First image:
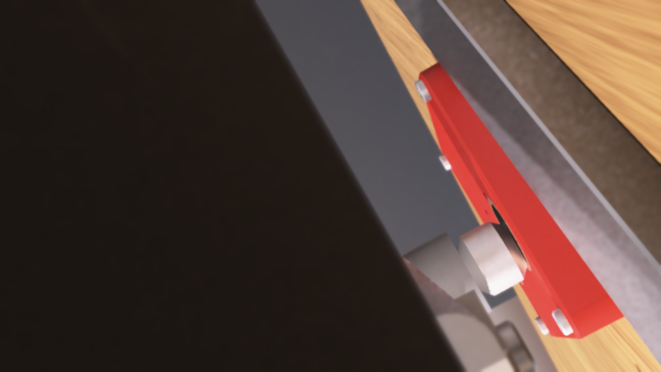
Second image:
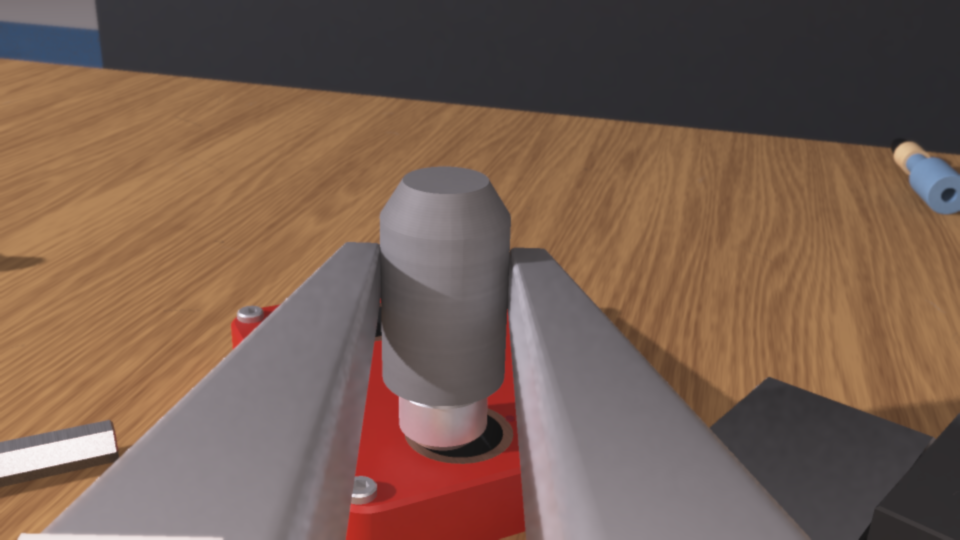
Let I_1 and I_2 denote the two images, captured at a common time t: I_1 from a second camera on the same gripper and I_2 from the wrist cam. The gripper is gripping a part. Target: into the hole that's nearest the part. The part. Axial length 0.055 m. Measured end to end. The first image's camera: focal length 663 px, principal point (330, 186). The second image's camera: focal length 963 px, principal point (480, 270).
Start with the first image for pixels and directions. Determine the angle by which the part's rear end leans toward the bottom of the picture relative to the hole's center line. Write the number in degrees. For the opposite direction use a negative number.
1
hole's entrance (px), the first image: (508, 233)
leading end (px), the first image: (514, 245)
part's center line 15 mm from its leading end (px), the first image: (465, 272)
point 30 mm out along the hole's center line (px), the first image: (410, 286)
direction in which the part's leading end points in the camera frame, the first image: [0.86, -0.50, -0.11]
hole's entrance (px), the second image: (458, 432)
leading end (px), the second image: (443, 433)
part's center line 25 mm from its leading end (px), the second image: (444, 324)
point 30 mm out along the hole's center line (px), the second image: (463, 301)
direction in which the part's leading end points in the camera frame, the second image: [-0.03, 0.92, 0.40]
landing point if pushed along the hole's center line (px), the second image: (443, 433)
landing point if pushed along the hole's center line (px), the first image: (515, 244)
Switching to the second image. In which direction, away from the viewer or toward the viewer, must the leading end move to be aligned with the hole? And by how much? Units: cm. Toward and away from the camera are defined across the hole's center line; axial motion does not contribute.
0.08 cm away
